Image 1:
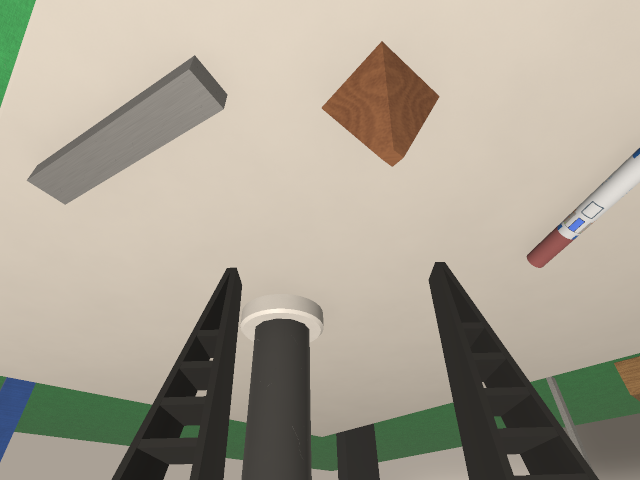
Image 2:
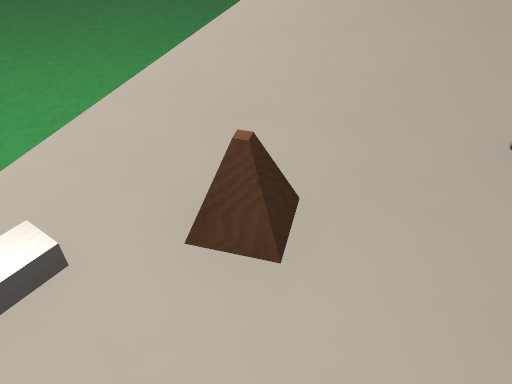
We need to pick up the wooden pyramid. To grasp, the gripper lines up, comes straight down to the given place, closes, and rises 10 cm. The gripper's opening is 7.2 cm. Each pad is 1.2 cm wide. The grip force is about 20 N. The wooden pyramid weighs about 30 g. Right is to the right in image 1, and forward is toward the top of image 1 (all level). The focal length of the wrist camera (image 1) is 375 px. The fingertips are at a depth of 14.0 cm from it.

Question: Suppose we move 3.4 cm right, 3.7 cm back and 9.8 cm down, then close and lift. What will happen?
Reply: The fingers miss it, and close on air.

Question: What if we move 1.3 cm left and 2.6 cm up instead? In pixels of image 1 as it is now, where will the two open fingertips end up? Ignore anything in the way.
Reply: (190, 341) and (409, 335)

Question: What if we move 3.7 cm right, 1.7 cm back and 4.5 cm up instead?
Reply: (343, 413) and (558, 407)

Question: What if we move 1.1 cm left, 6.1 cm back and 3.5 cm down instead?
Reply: (244, 285) and (373, 281)

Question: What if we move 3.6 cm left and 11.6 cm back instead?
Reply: (212, 383) and (329, 380)

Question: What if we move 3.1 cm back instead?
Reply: (251, 316) and (415, 311)

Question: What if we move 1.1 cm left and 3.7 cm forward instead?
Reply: (183, 207) and (424, 201)

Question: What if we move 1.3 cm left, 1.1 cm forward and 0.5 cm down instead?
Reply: (199, 249) and (399, 244)
